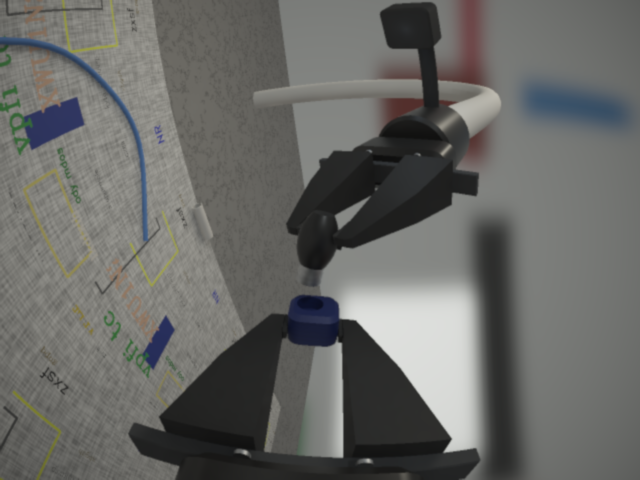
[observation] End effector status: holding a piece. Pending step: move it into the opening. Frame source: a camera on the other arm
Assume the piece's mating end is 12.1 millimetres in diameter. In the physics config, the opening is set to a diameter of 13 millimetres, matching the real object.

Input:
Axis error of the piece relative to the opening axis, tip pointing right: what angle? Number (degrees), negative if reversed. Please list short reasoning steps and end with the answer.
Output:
Tip at x=308, y=281
30 mm back along its center line: x=322, y=221
If it were straight, that would be at x=312, y=220
The difference has a component of 10.0 px right
At about 2.25 px/mm, that's 10.0 / 2.25 = 4.4 mm
Its back end leans asin(4.4 / 30) = 8° that way, so its tip points left
Answer: -8

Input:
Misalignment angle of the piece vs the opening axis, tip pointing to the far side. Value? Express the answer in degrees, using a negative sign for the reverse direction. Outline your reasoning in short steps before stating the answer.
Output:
Tip at x=308, y=281
30 mm back along its center line: x=322, y=221
If it were straight, that would be at x=312, y=220
The difference has a component of 0.9 px to the far side
At about 0.63 px/mm, that's 0.9 / 0.63 = 1.4 mm
Its back end leans asin(1.4 / 30) = 3° that way, so its tip points to the near side
Answer: -3
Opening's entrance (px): x=310, y=303
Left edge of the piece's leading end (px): x=296, y=278
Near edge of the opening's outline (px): x=309, y=310
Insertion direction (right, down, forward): [-0.08, 0.94, 0.33]
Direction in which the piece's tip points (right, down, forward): [-0.23, 0.93, 0.27]
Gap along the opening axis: 10.9 mm
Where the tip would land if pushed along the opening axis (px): x=307, y=300
